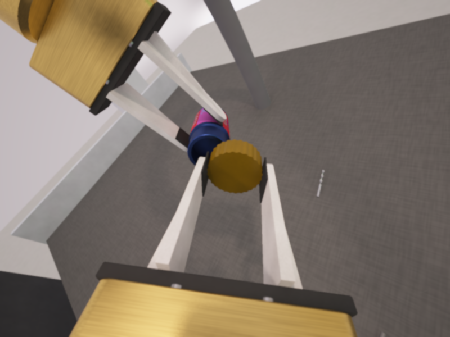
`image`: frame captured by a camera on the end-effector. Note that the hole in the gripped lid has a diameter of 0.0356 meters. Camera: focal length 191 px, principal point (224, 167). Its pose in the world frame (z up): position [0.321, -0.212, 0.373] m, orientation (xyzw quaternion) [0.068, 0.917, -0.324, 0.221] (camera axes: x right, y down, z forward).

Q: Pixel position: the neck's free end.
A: (208, 153)
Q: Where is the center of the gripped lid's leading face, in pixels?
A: (235, 161)
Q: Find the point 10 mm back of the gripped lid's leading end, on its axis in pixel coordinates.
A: (234, 169)
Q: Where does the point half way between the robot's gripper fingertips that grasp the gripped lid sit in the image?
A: (235, 167)
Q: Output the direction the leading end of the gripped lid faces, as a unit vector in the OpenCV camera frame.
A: [0.11, -0.64, 0.76]
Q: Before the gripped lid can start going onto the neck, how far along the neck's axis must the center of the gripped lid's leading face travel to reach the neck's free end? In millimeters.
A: 10.1 mm
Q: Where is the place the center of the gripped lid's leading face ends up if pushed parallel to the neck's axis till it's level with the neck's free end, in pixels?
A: (234, 154)
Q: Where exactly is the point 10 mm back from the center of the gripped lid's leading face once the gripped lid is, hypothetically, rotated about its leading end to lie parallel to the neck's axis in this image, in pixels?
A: (236, 168)
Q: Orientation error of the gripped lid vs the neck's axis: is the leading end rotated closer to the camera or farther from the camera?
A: closer
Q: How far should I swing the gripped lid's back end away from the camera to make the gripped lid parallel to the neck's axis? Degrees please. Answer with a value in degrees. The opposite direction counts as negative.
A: -6
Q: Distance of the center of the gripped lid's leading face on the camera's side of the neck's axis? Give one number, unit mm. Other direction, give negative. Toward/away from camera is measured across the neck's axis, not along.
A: -1.1
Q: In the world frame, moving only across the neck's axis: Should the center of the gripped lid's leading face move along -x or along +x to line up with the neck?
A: +x
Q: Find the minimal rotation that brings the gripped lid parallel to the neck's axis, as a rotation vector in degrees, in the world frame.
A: [2, -2, 9]
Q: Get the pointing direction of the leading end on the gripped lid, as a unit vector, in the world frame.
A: [0.00, -0.98, -0.21]
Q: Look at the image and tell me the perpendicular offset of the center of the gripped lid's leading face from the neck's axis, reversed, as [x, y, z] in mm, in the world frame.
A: [18.9, 0.3, 11.0]
